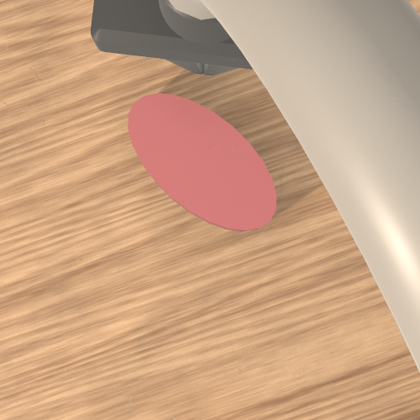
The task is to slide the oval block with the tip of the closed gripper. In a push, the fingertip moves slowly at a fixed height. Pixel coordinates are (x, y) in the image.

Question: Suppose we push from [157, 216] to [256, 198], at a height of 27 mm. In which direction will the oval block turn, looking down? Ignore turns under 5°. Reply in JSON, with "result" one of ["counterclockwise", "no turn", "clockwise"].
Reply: {"result": "counterclockwise"}
